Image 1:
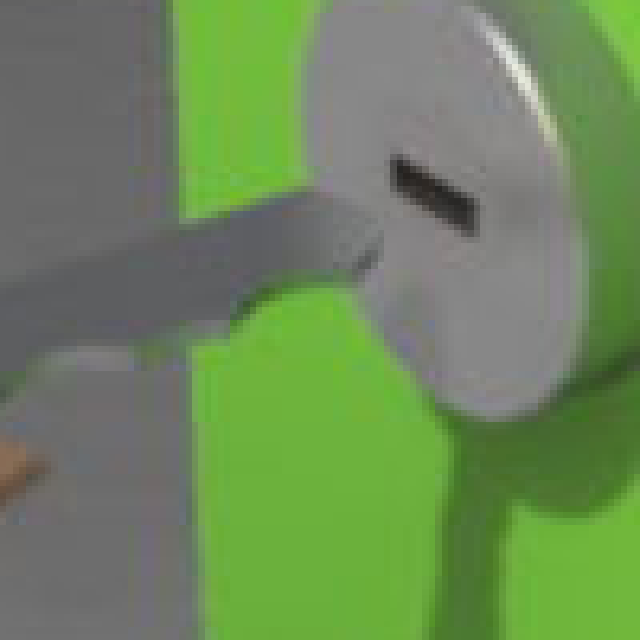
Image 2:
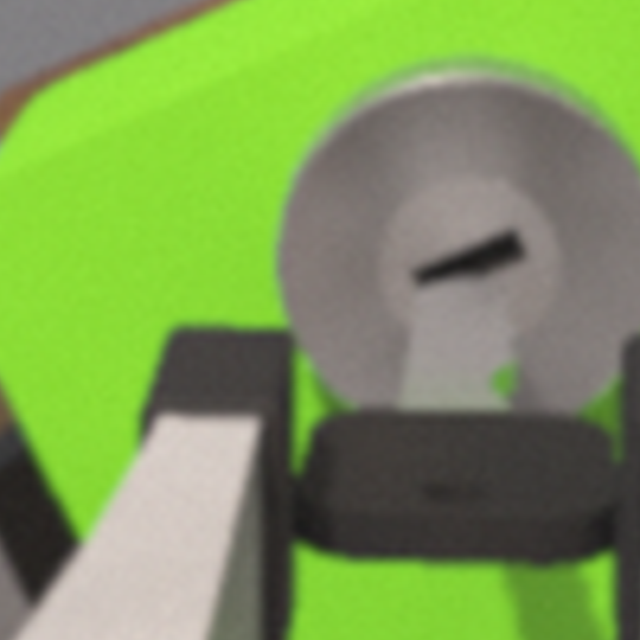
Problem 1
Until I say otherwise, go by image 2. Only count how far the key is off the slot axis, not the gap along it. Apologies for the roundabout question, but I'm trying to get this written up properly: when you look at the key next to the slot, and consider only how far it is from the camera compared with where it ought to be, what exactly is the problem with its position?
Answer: It's too far from the camera
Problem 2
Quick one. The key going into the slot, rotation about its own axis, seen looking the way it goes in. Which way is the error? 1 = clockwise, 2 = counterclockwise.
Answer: 1
